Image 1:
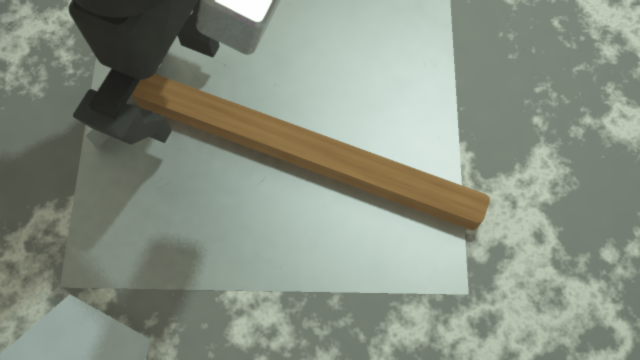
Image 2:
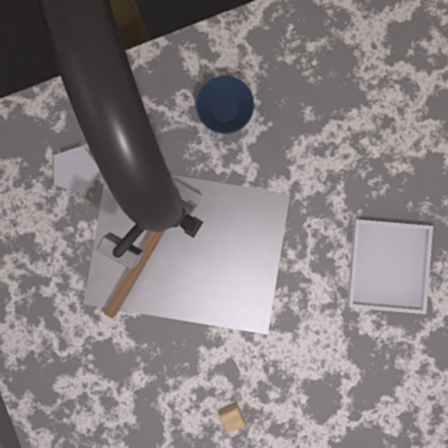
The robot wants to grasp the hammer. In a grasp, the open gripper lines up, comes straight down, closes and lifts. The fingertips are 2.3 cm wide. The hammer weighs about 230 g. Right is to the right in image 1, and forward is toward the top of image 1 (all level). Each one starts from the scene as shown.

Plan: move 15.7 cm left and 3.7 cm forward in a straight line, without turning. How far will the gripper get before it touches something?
About 13.7 cm

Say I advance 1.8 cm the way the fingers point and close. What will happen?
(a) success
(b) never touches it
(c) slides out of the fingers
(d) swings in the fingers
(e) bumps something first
a

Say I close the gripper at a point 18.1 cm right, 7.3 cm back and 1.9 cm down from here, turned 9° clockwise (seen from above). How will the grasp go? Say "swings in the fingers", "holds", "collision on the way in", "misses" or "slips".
swings in the fingers

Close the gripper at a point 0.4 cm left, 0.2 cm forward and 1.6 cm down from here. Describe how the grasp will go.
It's held firmly, and lifts cleanly.

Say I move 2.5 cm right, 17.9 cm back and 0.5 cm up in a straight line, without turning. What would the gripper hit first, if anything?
Nothing

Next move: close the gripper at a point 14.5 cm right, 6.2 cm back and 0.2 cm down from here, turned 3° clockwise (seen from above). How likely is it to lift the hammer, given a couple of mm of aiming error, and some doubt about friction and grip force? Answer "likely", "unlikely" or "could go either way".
unlikely

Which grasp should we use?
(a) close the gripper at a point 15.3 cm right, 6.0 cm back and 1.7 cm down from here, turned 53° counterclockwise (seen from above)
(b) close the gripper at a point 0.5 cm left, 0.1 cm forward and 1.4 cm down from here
(b)

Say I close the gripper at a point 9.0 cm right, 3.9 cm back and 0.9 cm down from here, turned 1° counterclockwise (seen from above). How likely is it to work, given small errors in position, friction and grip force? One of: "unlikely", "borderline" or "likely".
borderline

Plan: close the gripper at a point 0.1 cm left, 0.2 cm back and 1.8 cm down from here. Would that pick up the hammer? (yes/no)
yes

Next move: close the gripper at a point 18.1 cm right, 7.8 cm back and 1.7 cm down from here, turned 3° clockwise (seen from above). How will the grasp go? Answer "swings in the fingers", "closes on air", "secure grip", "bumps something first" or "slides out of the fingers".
swings in the fingers
